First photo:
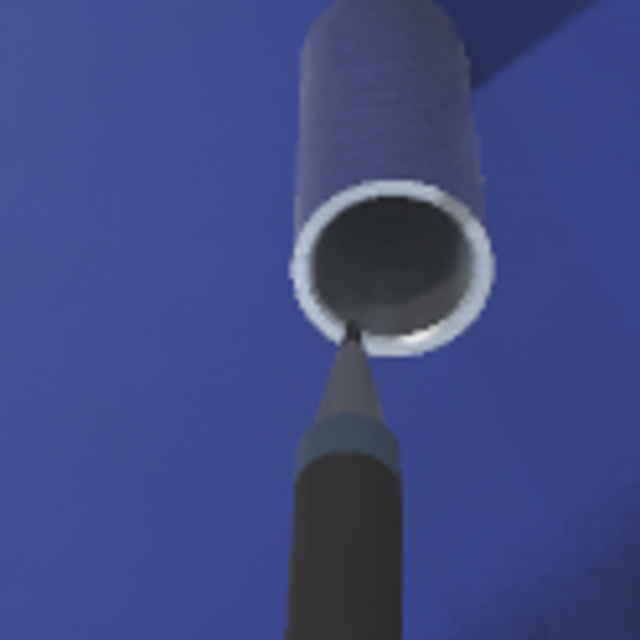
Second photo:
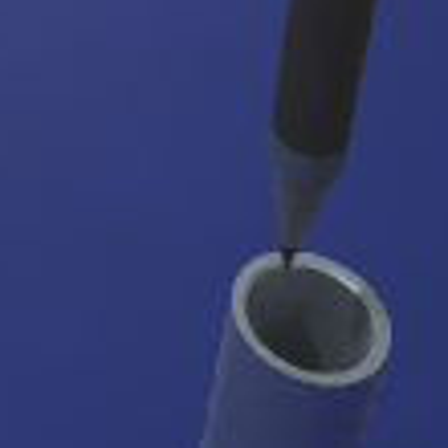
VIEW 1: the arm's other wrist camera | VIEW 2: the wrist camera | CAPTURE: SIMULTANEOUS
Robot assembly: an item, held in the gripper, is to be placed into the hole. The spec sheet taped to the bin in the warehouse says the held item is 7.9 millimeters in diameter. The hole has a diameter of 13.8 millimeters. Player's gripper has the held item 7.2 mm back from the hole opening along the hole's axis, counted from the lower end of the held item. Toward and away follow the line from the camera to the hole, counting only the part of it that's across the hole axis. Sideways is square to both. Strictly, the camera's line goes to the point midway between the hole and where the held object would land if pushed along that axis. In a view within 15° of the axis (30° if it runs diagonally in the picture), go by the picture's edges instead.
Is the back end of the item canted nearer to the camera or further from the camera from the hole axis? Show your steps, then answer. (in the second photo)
Leading end at [286, 265]
30 mm back along its center line: [317, 82]
If it were straight, that would be at [329, 74]
The difference has a component of 10.1 px nearer to the camera
At about 6.99 px/mm, that's 10.1 / 6.99 = 1.4 mm
Its back end leans asin(1.4 / 30) = 3° that way, so its leading end points further from the camera
Answer: nearer
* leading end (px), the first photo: [352, 322]
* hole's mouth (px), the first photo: [392, 270]
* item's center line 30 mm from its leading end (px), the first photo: [346, 552]
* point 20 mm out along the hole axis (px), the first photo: [397, 393]
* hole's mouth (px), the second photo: [310, 315]
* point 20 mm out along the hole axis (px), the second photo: [338, 196]
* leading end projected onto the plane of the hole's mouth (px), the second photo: [277, 306]
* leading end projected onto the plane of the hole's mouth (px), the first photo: [352, 281]
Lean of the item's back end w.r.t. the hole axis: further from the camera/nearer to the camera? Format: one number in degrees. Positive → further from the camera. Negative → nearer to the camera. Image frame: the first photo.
3
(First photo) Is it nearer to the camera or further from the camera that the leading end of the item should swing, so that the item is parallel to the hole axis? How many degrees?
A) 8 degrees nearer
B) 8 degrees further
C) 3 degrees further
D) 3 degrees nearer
C
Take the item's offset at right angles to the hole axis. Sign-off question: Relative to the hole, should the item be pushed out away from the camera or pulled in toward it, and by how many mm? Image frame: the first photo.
In toward the camera, 1.0 mm
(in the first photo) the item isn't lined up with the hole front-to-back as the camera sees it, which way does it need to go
forward, toward the camera
